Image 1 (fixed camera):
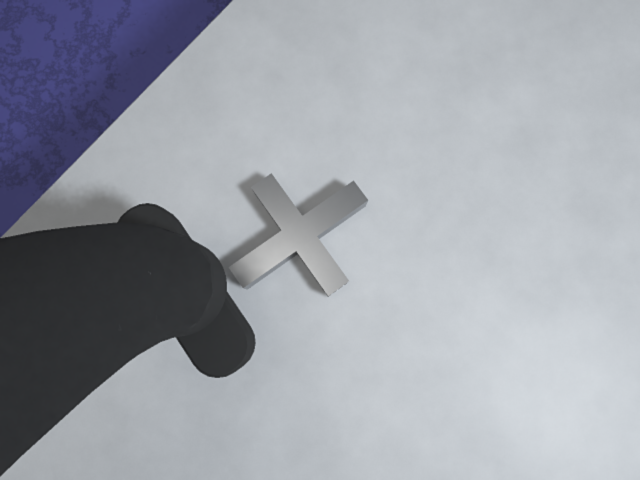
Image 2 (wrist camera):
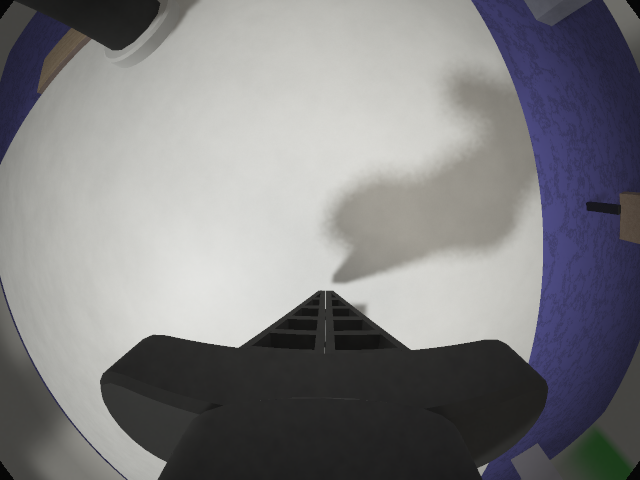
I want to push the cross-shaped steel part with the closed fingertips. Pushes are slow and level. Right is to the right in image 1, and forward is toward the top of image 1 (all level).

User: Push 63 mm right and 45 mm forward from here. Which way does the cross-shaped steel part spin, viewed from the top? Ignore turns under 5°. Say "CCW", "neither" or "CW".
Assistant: neither
